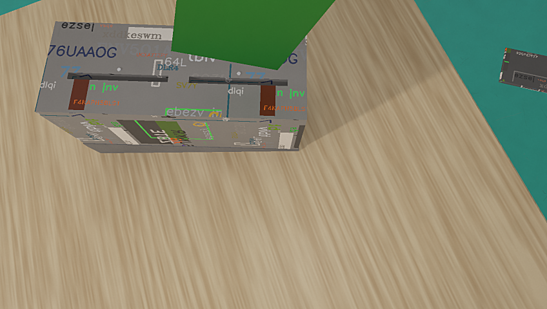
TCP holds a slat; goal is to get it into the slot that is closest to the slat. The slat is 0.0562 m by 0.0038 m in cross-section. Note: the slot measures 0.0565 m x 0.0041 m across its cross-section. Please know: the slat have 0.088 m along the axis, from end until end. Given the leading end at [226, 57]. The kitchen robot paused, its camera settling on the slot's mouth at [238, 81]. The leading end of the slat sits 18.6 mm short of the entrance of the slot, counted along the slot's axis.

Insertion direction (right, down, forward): [-0.03, 0.28, 0.96]
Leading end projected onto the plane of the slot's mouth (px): [230, 75]
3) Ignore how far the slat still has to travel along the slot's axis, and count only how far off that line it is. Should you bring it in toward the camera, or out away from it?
In toward the camera
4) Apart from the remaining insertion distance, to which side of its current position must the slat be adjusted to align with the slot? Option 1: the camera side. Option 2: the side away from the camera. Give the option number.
1
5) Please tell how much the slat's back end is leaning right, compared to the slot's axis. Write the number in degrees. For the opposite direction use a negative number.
16
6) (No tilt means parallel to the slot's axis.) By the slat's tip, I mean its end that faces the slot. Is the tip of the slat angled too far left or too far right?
Too far left
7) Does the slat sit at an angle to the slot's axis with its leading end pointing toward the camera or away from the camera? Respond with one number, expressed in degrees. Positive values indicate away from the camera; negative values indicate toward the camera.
9
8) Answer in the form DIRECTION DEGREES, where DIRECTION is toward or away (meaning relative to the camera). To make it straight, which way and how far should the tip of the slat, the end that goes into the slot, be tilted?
toward 9
